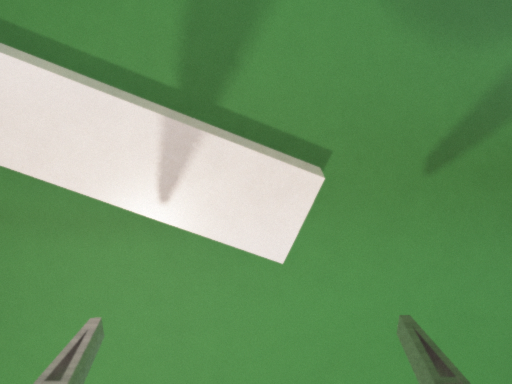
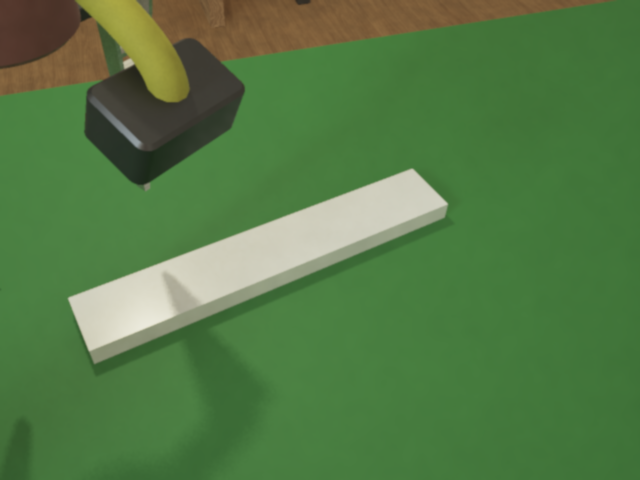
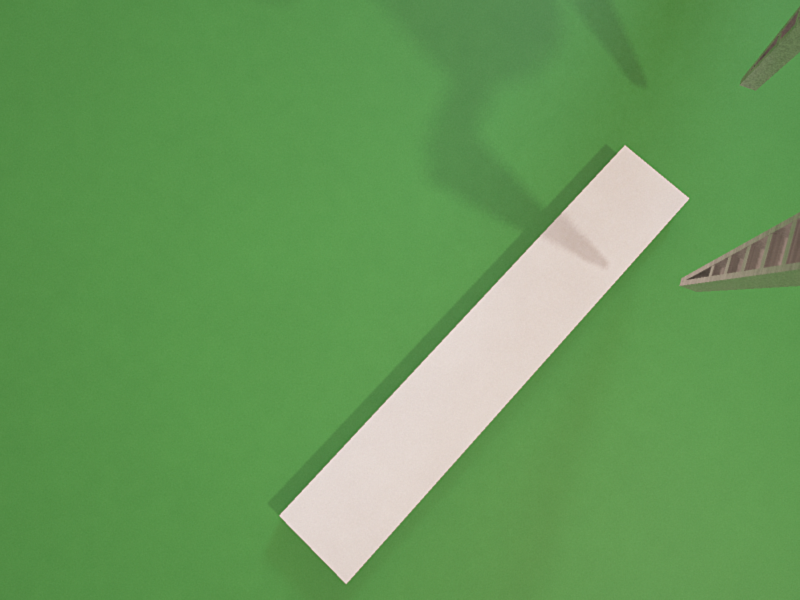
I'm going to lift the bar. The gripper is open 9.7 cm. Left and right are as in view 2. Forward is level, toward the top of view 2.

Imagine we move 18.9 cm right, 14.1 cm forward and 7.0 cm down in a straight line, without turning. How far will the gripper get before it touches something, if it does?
About 17.4 cm
